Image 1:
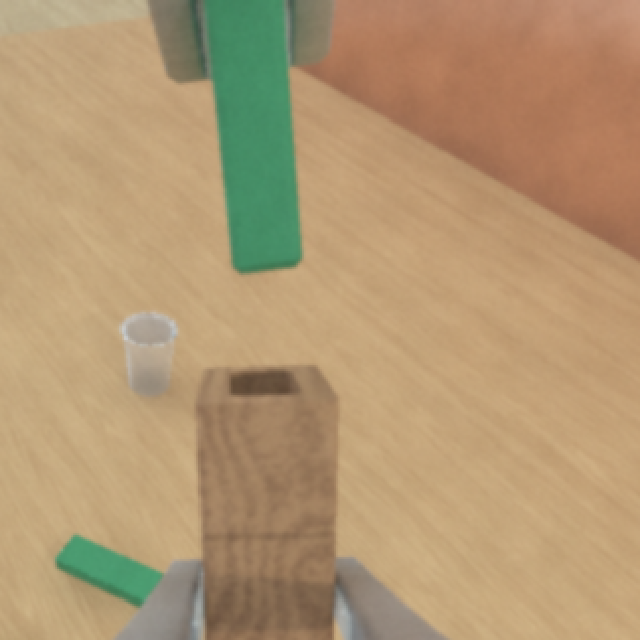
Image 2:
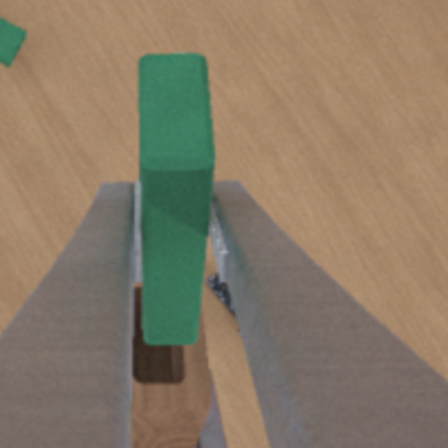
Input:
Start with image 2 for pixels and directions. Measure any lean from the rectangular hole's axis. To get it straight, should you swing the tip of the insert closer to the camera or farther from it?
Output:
closer
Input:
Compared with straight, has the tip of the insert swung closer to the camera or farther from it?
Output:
farther
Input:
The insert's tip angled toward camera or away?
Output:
away
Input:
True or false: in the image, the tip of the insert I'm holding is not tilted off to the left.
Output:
True
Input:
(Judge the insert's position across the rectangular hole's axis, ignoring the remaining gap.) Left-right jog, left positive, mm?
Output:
0.9 mm
